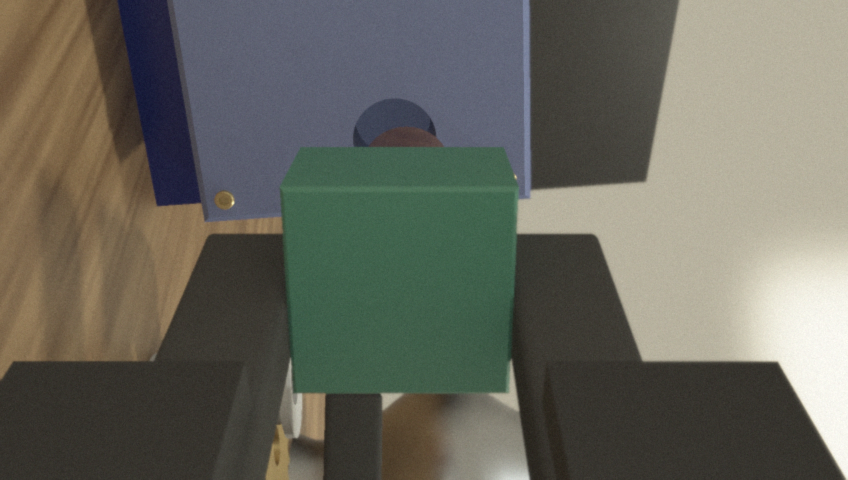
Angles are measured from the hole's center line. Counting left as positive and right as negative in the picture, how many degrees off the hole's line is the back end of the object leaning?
3°
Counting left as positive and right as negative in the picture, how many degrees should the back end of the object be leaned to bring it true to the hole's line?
-3°
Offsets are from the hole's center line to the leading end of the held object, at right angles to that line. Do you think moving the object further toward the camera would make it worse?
No
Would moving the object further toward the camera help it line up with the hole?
Yes
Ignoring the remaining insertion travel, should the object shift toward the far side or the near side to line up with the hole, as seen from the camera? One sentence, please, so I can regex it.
It should shift toward the near side.
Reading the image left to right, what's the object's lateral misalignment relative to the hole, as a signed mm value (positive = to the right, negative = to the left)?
+1.8 mm
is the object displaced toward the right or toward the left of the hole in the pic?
toward the right
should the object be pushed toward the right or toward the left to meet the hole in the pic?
toward the left
